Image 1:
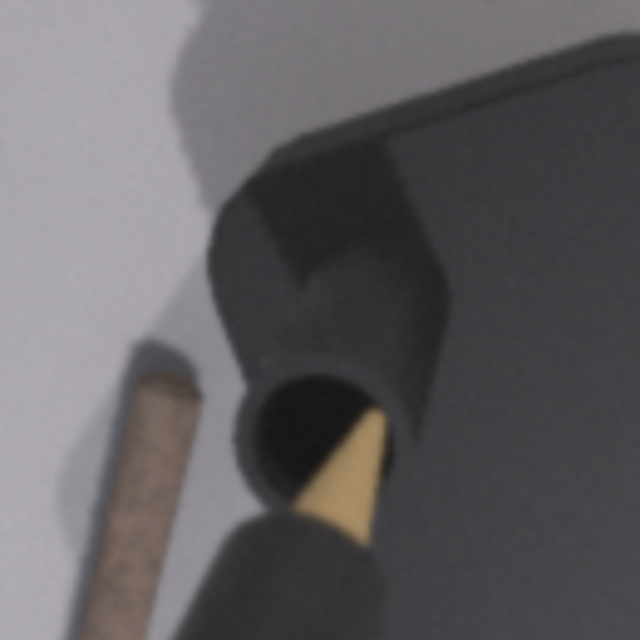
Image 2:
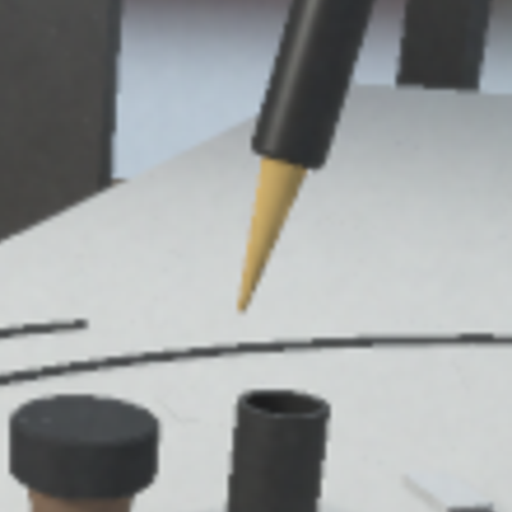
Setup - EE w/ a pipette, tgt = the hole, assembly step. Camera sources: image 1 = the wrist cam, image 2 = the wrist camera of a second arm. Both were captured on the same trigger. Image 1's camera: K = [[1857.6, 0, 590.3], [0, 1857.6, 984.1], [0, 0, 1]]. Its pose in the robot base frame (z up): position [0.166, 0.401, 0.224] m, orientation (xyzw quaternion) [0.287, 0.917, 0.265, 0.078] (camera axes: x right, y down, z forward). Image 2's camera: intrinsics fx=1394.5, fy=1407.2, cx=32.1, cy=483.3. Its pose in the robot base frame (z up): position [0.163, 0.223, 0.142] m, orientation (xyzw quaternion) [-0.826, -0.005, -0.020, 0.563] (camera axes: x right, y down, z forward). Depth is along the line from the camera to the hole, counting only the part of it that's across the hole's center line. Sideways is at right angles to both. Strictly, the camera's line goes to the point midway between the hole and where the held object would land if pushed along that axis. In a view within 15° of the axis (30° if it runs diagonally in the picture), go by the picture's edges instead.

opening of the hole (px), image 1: [323, 446]
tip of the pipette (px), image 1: [375, 420]
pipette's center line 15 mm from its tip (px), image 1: [328, 526]
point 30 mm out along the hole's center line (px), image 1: [270, 577]
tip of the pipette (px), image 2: [241, 312]
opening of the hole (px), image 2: [283, 403]
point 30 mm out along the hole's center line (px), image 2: [305, 203]
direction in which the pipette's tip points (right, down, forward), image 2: [-0.25, 0.93, 0.27]
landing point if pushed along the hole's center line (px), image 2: [232, 404]
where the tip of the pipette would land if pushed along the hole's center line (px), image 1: [392, 369]
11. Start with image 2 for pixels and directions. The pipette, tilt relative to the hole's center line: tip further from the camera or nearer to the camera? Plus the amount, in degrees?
7.4° nearer
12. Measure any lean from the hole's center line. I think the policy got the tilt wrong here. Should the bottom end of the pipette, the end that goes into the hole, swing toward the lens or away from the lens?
away
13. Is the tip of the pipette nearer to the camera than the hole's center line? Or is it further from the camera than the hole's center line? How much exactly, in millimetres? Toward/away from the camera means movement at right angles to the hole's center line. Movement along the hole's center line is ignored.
3.1 mm nearer
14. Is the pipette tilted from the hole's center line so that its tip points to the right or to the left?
left
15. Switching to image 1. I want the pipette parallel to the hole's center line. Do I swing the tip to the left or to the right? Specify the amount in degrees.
2.2° left
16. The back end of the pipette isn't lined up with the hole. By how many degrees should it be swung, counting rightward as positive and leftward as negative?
+2.2°
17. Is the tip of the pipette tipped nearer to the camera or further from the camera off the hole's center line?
nearer
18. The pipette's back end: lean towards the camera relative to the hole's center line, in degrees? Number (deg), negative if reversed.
-13.1
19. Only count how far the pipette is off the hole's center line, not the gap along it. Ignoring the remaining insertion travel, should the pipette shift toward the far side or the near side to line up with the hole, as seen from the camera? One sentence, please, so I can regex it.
It should shift toward the far side.
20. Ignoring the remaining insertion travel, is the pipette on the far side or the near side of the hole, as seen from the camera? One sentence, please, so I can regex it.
It is on the near side.
